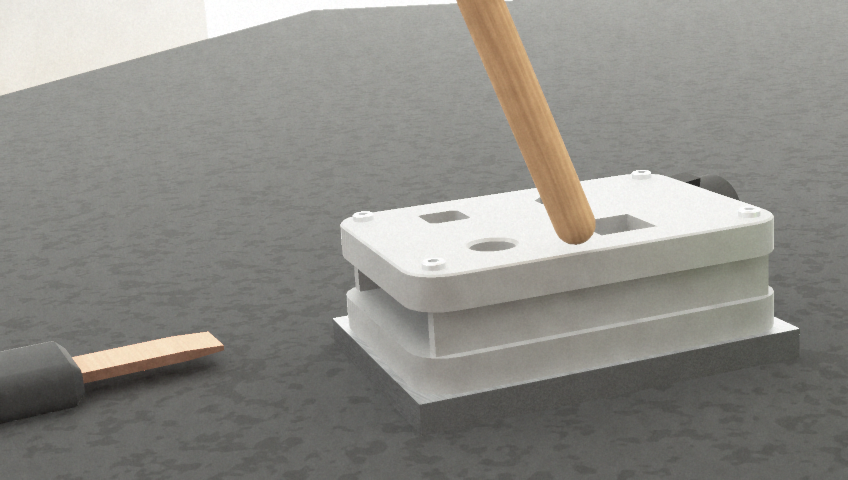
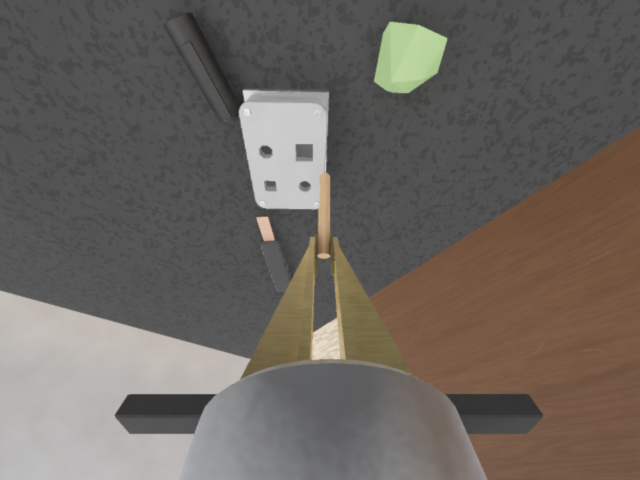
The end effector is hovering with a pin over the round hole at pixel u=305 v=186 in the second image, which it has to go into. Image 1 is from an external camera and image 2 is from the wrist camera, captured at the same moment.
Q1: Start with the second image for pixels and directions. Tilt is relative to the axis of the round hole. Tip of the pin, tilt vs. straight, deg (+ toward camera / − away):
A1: 21°
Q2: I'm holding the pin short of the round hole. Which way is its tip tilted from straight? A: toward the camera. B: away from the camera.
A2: A
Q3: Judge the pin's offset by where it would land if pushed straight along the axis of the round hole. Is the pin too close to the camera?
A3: Yes.
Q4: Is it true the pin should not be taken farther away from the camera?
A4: No
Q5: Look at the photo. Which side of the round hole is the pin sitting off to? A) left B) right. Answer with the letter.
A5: B
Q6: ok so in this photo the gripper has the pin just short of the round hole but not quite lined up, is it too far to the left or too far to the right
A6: too far to the right
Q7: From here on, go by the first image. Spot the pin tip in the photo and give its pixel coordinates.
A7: (582, 241)
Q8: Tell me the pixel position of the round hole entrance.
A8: (492, 244)
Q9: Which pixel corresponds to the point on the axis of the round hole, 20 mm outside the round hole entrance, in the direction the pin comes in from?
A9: (486, 140)
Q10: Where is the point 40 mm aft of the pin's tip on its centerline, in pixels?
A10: (498, 43)
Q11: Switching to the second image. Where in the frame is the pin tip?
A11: (324, 174)
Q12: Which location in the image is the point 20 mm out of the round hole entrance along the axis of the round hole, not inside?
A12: (303, 201)
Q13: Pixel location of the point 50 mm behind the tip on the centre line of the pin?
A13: (323, 236)
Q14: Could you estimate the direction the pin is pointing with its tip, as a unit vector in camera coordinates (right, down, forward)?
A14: [0.02, -0.89, 0.45]
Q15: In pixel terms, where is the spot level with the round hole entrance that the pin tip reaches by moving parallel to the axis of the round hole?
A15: (324, 172)
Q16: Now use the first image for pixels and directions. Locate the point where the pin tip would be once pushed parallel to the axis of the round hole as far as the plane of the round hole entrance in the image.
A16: (582, 252)
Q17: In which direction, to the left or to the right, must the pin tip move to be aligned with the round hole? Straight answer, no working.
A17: left
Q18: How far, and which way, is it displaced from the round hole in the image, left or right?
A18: 17 mm right
